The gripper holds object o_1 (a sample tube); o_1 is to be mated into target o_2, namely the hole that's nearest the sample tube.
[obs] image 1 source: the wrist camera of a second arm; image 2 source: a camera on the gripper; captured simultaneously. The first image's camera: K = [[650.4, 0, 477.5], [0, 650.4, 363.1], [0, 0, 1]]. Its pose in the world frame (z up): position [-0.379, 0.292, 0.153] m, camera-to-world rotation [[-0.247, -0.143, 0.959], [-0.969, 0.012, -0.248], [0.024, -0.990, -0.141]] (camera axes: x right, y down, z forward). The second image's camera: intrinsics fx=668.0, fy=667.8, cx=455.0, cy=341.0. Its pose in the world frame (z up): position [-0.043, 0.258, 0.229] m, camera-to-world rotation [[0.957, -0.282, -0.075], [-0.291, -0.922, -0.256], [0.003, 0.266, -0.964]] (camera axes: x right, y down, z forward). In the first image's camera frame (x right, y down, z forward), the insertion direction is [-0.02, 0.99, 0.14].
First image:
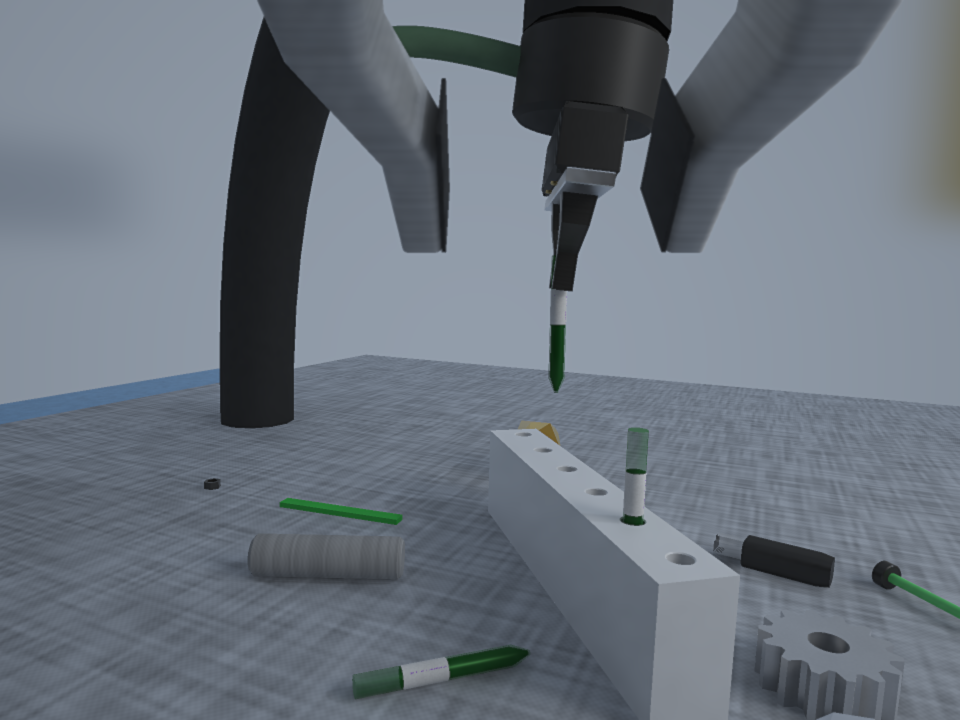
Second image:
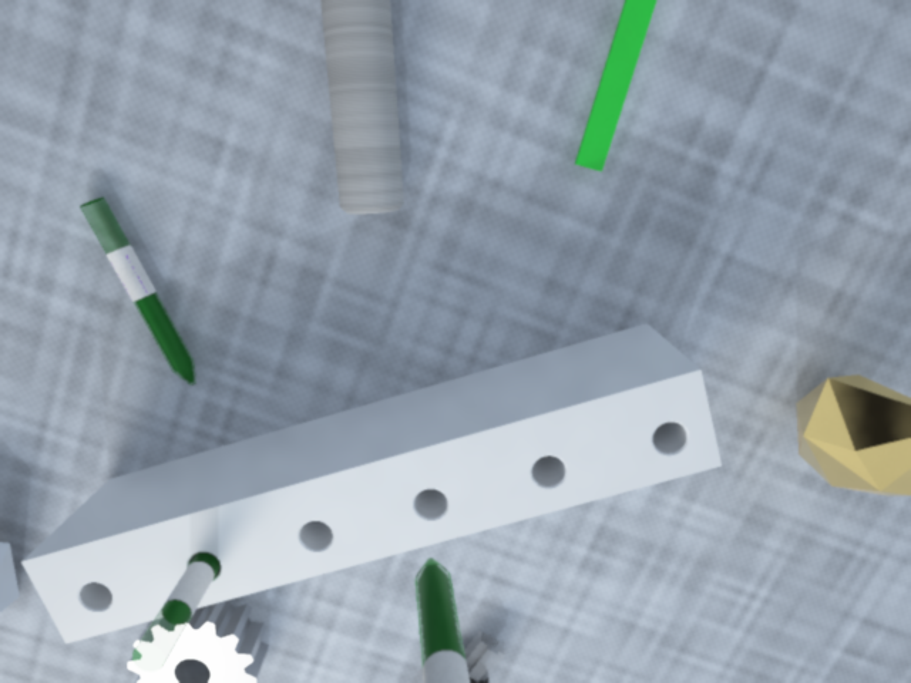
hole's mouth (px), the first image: (566, 468)
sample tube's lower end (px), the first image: (556, 392)
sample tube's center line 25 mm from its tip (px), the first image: (557, 343)
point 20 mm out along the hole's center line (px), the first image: (568, 430)
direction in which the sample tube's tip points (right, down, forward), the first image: [-0.02, 1.00, 0.03]
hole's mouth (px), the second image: (430, 504)
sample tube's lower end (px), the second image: (430, 561)
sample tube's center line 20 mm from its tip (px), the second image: (438, 617)
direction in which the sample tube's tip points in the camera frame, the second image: [-0.11, -0.26, 0.96]
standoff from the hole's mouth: 39.2 mm
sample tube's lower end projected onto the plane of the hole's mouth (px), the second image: (435, 482)
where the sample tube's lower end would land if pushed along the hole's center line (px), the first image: (552, 467)
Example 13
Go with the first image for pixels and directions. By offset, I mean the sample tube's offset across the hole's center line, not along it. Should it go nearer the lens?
Yes
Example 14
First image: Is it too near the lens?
No
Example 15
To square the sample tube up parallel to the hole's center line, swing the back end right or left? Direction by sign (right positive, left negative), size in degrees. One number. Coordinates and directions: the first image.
1
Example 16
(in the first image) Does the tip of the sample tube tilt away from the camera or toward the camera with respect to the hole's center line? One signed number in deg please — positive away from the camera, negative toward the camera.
-6
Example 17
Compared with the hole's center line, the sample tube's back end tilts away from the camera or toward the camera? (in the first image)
away
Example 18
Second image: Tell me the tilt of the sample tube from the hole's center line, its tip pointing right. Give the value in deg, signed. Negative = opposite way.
-6
